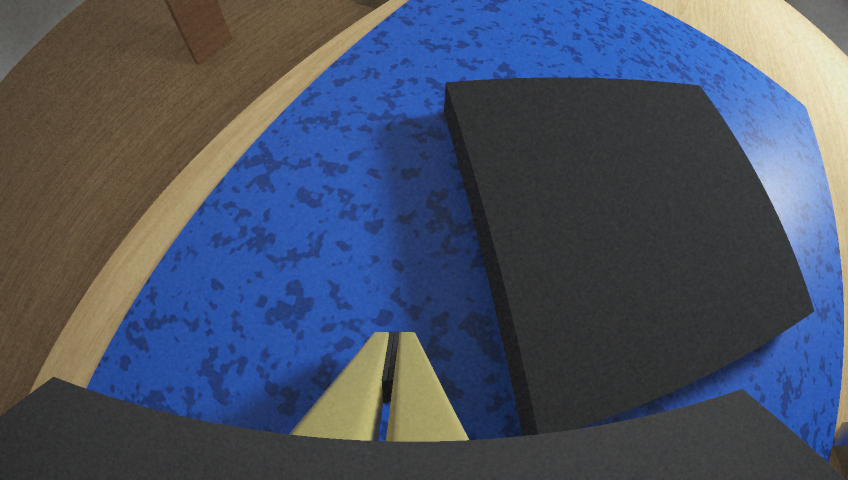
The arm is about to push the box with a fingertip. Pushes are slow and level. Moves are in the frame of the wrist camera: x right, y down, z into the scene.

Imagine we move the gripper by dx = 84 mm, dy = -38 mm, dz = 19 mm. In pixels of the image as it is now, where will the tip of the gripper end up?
(585, 241)

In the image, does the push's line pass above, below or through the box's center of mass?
Through it

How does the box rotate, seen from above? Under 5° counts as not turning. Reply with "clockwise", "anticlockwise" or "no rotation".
no rotation
